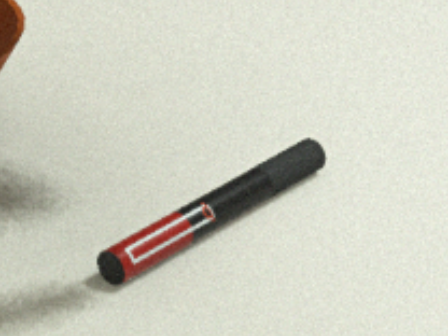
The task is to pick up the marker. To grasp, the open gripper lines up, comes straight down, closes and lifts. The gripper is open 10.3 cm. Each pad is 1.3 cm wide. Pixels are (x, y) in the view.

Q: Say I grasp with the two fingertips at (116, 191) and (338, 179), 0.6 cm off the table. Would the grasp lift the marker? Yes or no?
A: Yes
